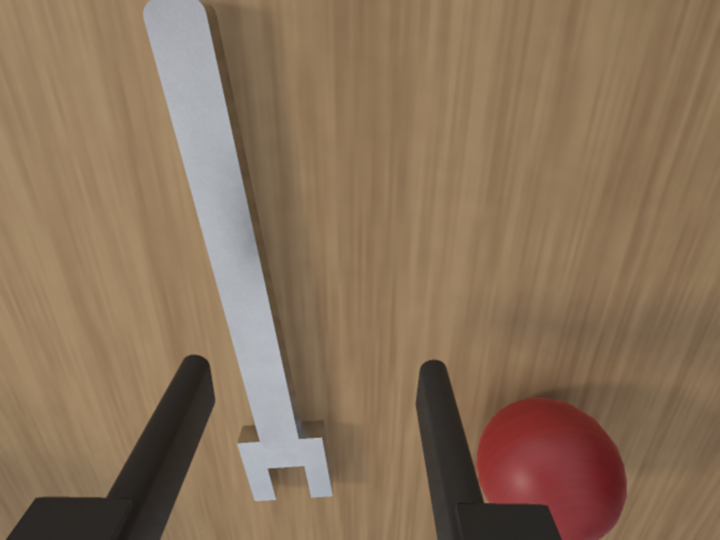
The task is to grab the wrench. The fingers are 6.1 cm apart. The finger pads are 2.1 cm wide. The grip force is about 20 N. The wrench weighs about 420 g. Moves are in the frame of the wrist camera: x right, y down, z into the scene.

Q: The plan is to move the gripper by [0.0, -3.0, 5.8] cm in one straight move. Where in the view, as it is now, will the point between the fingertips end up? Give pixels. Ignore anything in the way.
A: [328, 278]

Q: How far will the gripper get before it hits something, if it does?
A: About 4.8 cm
